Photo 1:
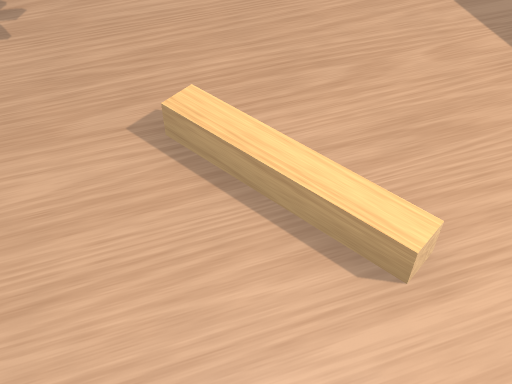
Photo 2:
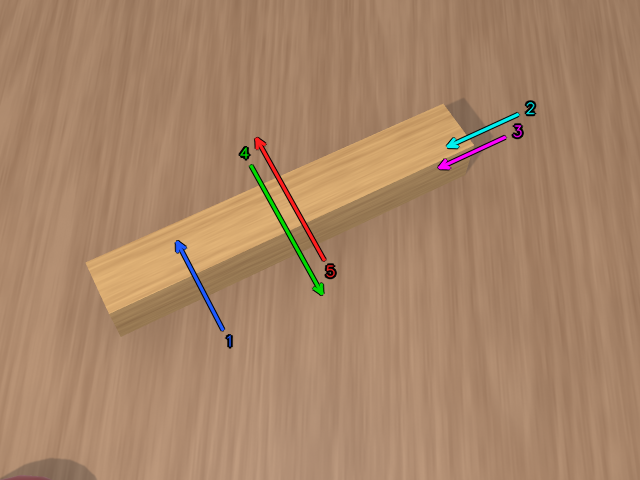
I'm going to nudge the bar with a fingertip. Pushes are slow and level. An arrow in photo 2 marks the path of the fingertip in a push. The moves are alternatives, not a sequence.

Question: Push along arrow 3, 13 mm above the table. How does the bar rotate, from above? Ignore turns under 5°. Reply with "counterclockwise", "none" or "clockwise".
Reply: none

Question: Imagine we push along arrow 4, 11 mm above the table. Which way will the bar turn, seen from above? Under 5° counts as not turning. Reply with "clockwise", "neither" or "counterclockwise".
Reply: counterclockwise

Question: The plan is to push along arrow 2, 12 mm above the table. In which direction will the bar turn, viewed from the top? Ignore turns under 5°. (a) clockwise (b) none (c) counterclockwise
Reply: b
